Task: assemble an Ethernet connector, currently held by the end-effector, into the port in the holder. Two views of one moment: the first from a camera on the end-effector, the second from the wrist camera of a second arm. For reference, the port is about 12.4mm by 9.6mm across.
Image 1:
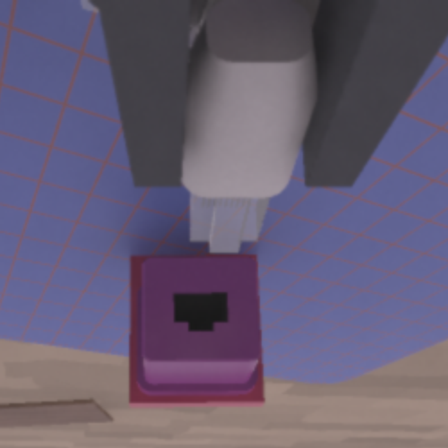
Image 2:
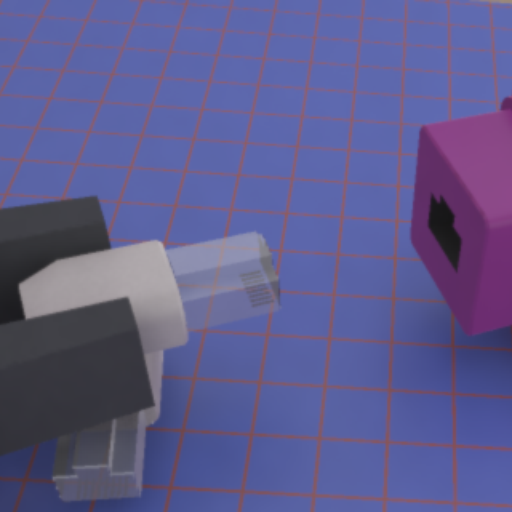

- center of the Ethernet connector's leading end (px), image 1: (223, 224)
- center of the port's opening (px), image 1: (200, 307)
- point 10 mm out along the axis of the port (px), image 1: (204, 286)
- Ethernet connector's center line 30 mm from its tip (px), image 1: (250, 78)
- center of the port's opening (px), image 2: (444, 232)
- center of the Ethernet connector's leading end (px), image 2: (269, 270)
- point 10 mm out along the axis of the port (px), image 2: (387, 245)
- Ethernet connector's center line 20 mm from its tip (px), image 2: (141, 298)
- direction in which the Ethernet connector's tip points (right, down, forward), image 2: [0.92, -0.25, 0.30]
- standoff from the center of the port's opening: 29.3 mm
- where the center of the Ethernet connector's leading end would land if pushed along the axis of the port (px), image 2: (438, 232)
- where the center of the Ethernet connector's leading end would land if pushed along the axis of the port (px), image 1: (208, 301)

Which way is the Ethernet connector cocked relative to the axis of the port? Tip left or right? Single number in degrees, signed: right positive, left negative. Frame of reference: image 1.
0

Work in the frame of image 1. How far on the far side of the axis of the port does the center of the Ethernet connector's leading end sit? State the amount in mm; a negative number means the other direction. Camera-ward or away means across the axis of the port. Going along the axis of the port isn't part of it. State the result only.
1.9

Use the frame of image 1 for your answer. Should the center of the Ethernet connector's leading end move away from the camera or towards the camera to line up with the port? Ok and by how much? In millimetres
towards, 1.9 mm
